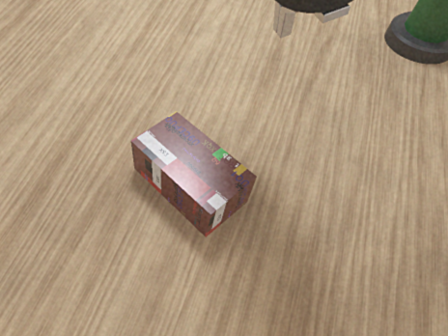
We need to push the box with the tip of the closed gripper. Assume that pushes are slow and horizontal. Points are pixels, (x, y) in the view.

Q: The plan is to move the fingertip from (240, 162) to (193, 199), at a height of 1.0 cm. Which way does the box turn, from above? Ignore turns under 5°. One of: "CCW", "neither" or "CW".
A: CW
